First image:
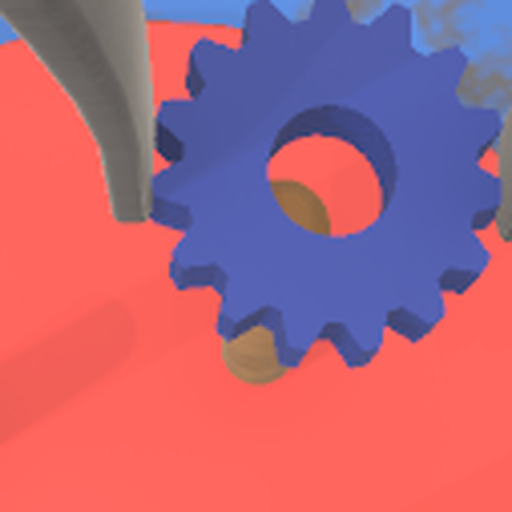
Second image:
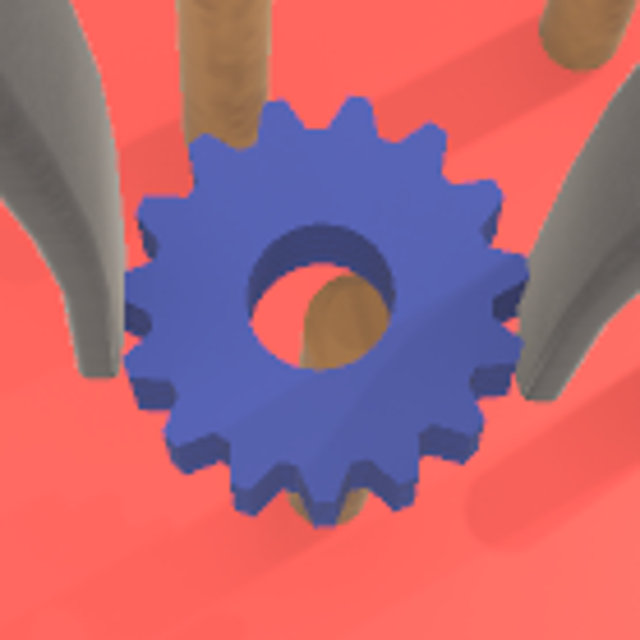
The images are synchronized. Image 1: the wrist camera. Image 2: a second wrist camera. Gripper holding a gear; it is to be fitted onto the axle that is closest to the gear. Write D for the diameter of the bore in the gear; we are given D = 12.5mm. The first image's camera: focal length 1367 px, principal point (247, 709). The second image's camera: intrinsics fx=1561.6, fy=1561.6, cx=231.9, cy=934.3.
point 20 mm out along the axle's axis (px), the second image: (383, 210)

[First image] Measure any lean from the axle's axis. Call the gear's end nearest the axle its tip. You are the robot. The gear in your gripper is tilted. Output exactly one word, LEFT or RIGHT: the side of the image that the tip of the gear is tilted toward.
LEFT

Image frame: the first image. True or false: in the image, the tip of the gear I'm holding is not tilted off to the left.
False
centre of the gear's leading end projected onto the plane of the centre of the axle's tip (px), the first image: (319, 202)

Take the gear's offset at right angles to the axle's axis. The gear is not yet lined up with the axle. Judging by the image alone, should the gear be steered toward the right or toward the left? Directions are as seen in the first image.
Toward the left

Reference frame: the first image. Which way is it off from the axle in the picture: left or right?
Right
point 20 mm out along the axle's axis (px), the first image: (299, 137)
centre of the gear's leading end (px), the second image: (320, 334)
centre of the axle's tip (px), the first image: (283, 220)
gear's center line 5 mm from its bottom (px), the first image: (328, 179)
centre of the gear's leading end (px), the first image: (320, 197)

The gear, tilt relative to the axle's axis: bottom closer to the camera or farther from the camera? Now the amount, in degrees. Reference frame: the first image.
0 degrees

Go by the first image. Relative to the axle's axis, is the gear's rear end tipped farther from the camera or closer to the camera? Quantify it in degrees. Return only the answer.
0 degrees
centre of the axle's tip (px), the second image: (361, 318)

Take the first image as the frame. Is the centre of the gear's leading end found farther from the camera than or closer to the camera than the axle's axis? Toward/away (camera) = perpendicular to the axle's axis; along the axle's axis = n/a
farther

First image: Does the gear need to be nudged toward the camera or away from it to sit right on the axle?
Toward it
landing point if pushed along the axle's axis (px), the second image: (319, 339)
